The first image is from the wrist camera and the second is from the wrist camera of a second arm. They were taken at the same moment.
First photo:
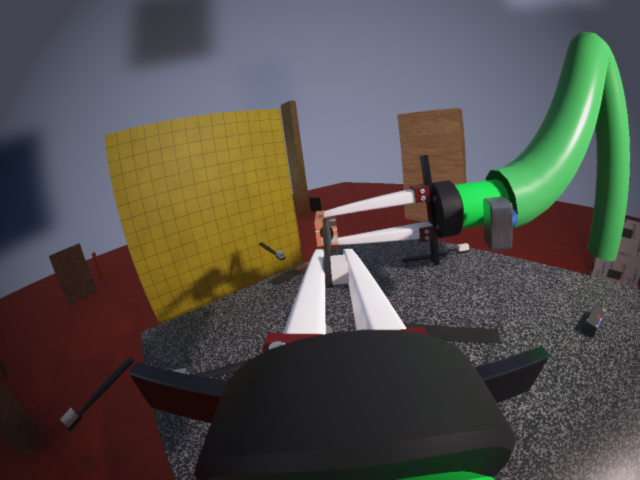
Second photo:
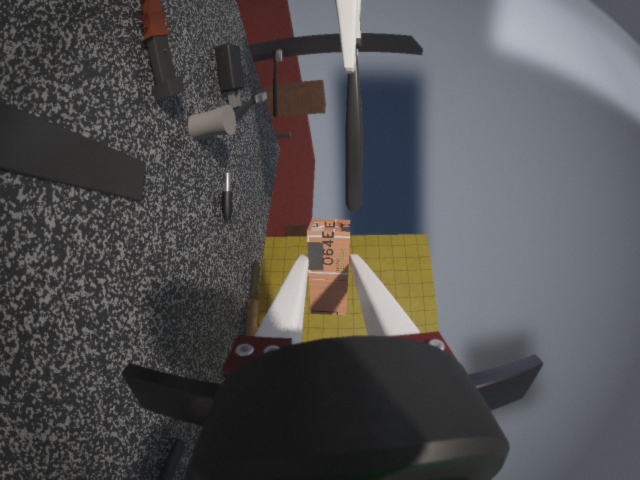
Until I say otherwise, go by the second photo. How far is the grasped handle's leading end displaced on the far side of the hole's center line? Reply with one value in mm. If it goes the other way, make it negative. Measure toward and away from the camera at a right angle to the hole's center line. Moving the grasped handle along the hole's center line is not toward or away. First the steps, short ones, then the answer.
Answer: The second photo: leading end at (353, 209), hole at (329, 224)
The first photo: leading end at (326, 222), hole at (326, 233)
Let g be the gap along the axis, d the offset away from the second photo's camera, and s the offset to the right in the second photo
s ≈ 15.6 mm
In the second photo it looks 9.8 mm out along the axis: 0.94 g + 0.34 d - 0.02 s = 9.8
In the first photo it looks 0.1 mm across the axis (right is positive): -1.0 d - 0.07 s = 0.1
Solving: g = 11.2 mm, d = -1.2 mm
So: -1.2

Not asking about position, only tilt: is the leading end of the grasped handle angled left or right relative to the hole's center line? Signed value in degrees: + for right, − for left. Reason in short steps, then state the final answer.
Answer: Leading end at (353, 209)
50 mm back along its center line: (354, 132)
If it were straight, that would be at (354, 132)
The difference has a component of 0.5 px left
At about 1.64 px/mm, that's 0.5 / 1.64 = 0.3 mm
Its back end leans asin(0.3 / 50) = 0° that way
So: 0
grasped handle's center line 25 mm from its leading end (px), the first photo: (326, 228)
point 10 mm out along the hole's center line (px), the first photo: (326, 236)
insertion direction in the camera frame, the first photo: [0.01, -0.30, 0.96]
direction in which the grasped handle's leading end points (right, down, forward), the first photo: [0.01, -0.30, 0.95]
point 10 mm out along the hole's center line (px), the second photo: (329, 210)
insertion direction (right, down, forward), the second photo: [0.01, 0.92, 0.40]
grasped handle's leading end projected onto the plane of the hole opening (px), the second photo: (352, 226)
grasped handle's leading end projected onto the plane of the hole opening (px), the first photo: (325, 219)
